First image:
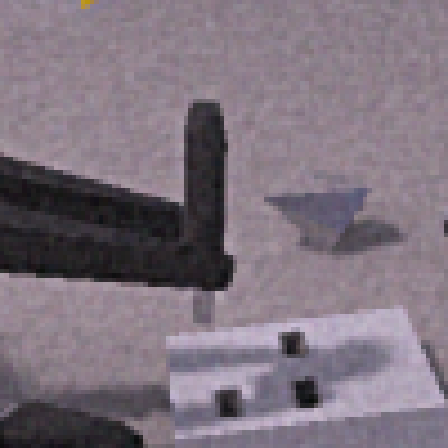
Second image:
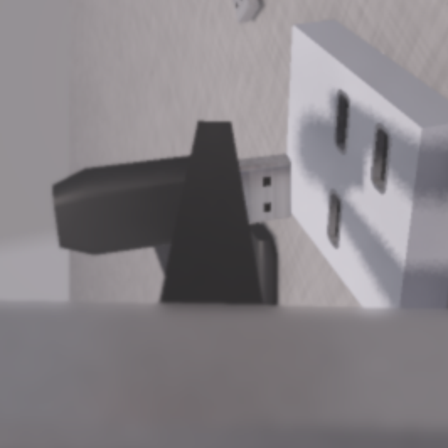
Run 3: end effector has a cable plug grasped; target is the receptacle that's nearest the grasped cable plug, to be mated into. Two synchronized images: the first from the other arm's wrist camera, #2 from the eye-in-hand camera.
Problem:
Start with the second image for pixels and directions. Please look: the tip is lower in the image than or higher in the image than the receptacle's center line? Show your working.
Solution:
Tip at (289, 185), receptacle at (380, 158)
Gap along the axis ≈ 21.8 mm
Pushed straight in, it lands at (389, 167)
Its miss has a component of 9.8 px down in the image
Scale that way ≈ 5.02 px/mm
Offset = 9.8 / 5.02 = 2.0 mm
So: lower
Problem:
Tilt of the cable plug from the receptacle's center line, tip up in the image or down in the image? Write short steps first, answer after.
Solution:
Tip at (289, 185)
30 mm back along its center line: (132, 206)
If it were straight, that would be at (135, 213)
The difference has a component of 7.7 px up in the image
At about 5.56 px/mm, that's 7.7 / 5.56 = 1.4 mm
Its back end leans asin(1.4 / 30) = 3° that way, so its tip points down in the image
So: down
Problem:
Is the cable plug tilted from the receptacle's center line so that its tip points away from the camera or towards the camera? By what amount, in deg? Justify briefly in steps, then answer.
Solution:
Tip at (289, 185)
30 mm back along its center line: (132, 206)
If it were straight, that would be at (135, 213)
The difference has a component of 3.8 px away from the camera
At about 0.94 px/mm, that's 3.8 / 0.94 = 4.0 mm
Its back end leans asin(4.0 / 30) = 8° that way, so its tip points towards the camera
So: 8° towards
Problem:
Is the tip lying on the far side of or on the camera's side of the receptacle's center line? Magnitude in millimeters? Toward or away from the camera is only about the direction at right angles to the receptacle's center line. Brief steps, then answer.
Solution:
The second image: tip at (289, 185), receptacle at (380, 158)
The first image: tip at (201, 314), receptacle at (228, 403)
Let g be the gap along the axis, d the offset away from the second image's camera, and s the offset downward in the second image
s ≈ 1.9 mm
In the second image it looks 17.9 mm out along the axis: 0.88 g + 0.47 d = 17.9
In the first image it looks -3.5 mm across the axis (right is positive): 0.82 d - 0.57 s = -3.5
Solving: g = 21.9 mm, d = -2.9 mm
So: 2.9 mm to the camera's side
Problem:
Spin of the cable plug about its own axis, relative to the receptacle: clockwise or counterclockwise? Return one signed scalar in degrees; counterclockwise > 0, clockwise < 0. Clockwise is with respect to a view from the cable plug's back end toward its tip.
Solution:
2
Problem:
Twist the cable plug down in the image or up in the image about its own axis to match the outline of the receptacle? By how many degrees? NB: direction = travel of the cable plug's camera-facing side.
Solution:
2° down
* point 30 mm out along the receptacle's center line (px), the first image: (213, 276)
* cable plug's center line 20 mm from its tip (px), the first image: (203, 223)
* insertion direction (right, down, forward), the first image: [0.11, 0.86, 0.49]
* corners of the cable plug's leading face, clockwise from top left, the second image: (285, 150), (292, 161), (292, 220), (286, 208)
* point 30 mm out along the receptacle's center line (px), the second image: (242, 183)
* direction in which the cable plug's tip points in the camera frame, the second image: [0.98, -0.10, 0.16]
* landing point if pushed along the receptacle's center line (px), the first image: (212, 405)
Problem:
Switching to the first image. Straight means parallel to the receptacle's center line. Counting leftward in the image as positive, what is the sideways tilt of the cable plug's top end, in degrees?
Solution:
-8°
